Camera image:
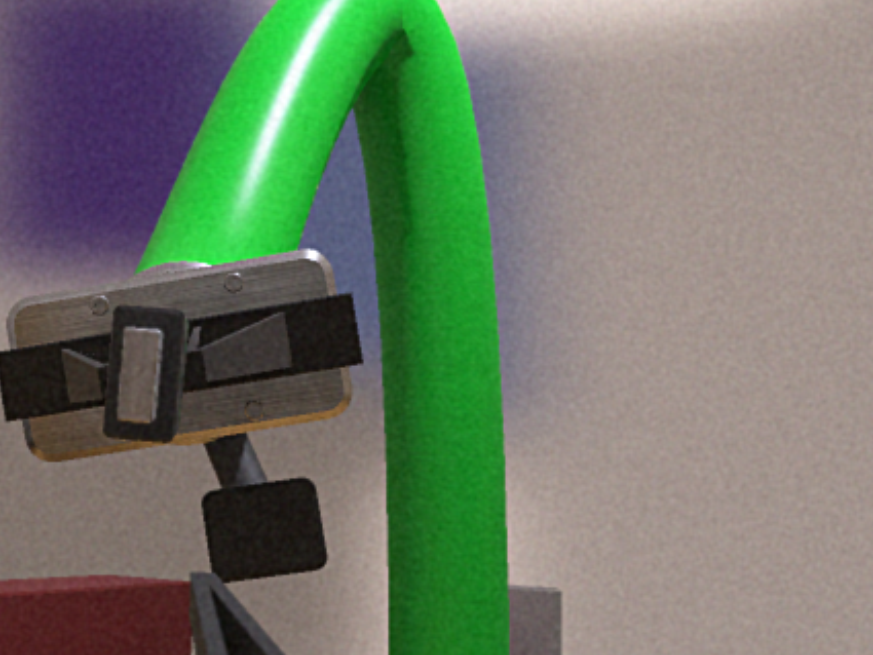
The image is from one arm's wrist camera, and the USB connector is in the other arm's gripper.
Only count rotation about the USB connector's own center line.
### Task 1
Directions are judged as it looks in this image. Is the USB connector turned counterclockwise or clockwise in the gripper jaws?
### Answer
clockwise
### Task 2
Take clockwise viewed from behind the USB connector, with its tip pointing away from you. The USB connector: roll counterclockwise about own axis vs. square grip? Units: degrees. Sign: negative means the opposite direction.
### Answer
14.5
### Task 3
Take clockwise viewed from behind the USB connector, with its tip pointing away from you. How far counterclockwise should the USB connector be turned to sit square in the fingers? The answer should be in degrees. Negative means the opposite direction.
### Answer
-14.5
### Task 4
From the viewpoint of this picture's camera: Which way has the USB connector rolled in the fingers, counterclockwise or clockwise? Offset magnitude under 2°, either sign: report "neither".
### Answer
clockwise
